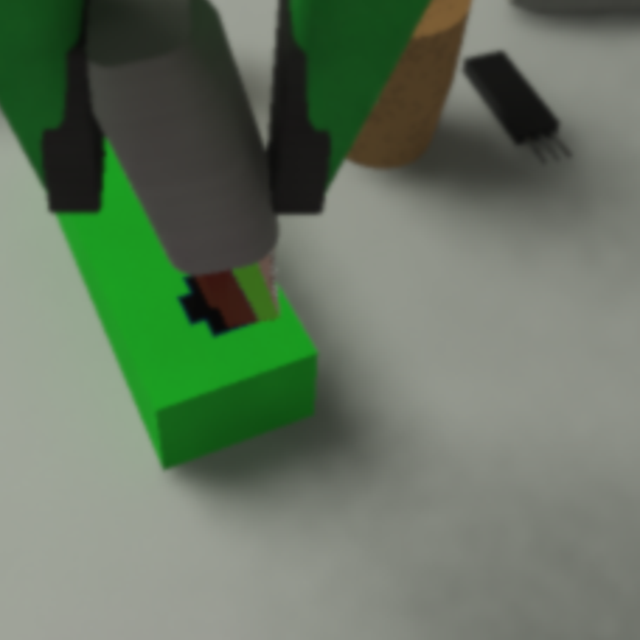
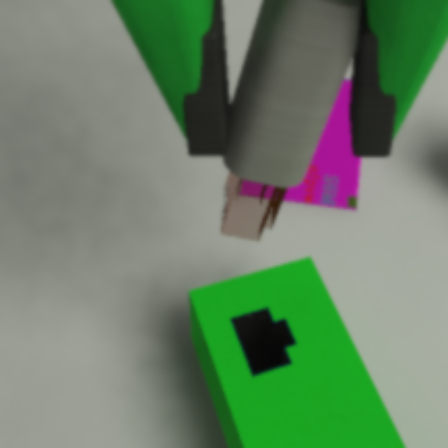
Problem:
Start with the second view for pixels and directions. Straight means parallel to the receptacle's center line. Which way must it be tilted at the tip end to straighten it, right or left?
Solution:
right
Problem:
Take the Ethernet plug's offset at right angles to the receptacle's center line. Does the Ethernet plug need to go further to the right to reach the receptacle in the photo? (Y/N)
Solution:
Y
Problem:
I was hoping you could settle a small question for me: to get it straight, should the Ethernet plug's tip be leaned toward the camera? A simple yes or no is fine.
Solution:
No
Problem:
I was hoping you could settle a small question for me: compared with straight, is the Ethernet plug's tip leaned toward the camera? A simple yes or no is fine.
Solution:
Yes
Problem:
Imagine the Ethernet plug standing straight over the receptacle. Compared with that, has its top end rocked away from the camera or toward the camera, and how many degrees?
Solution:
Away from the camera, 4 degrees.
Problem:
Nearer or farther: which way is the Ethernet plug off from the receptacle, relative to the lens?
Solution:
Farther
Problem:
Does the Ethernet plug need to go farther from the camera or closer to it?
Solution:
Closer to the camera, by 13.1 mm.
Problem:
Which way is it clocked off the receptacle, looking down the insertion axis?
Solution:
Clockwise
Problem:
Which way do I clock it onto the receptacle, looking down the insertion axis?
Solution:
Counterclockwise
